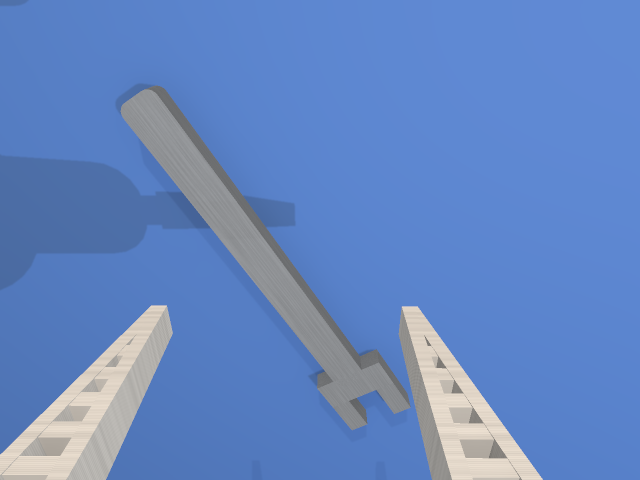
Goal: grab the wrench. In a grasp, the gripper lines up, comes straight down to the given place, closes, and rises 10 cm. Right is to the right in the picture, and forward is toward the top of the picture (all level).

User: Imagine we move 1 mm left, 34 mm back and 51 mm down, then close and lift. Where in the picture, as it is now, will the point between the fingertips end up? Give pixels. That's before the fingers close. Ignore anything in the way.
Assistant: (295, 307)

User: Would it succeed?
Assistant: No
